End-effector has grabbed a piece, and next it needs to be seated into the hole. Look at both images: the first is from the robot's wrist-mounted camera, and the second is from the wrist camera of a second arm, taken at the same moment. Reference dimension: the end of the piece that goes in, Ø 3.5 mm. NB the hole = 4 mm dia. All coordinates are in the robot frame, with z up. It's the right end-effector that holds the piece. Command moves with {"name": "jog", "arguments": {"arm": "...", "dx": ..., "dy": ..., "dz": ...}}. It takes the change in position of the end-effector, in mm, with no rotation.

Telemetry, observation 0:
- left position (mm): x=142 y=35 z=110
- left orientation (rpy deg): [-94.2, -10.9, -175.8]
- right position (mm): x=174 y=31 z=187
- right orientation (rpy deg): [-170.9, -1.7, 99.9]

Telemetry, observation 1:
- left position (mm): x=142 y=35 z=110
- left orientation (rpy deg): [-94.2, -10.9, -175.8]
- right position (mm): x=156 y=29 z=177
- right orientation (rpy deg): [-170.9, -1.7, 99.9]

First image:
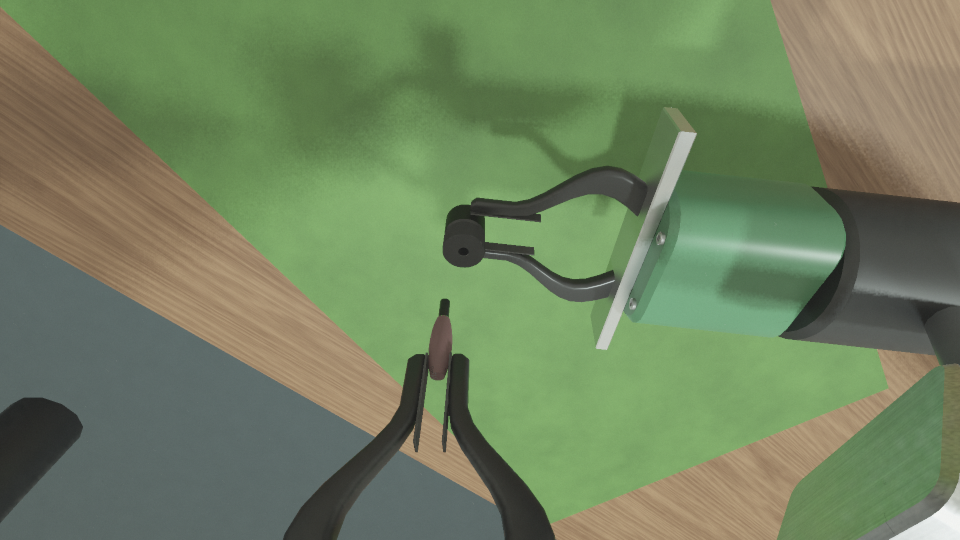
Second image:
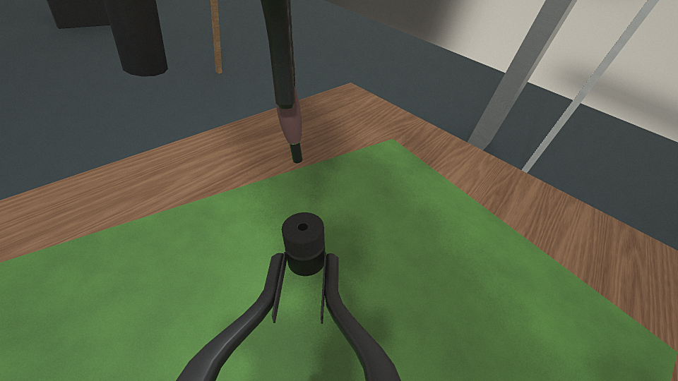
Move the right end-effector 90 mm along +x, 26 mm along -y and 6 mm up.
{"name": "jog", "arguments": {"arm": "right", "dx": 90, "dy": -26, "dz": 6}}
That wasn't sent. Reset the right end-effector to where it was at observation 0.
{"name": "jog", "arguments": {"arm": "right", "dx": 18, "dy": 2, "dz": 10}}
